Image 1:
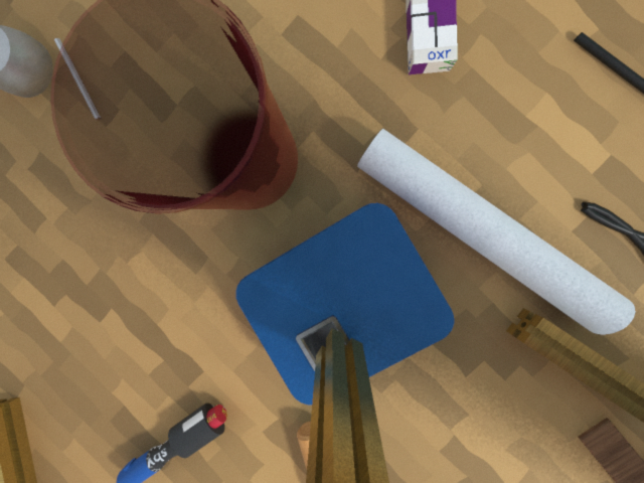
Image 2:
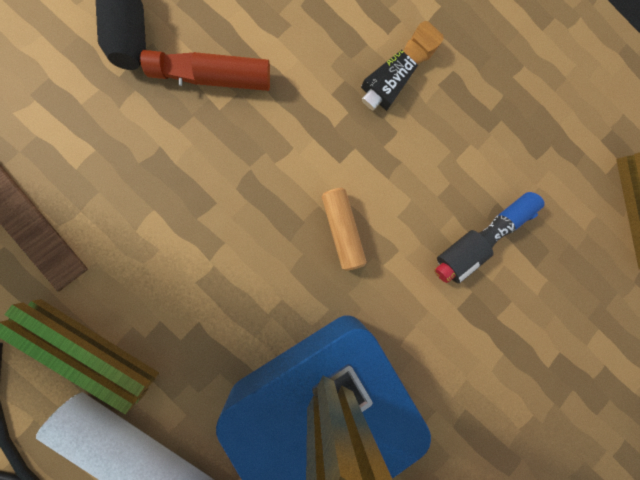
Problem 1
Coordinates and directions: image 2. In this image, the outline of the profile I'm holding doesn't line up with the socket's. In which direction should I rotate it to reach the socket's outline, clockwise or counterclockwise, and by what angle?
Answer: Clockwise, 31°.

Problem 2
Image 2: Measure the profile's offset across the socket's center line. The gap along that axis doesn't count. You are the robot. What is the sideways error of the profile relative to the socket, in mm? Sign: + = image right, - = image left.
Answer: -5.6 mm

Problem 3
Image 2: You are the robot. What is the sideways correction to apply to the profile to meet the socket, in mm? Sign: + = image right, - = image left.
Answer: +5.6 mm

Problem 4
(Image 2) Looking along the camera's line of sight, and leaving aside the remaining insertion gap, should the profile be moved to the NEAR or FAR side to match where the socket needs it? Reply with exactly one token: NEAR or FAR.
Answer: FAR

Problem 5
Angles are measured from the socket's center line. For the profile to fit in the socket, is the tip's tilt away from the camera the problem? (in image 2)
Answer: Yes

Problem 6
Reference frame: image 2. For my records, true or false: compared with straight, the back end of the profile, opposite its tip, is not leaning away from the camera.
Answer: True

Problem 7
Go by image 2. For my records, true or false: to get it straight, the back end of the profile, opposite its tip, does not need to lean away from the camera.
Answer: False
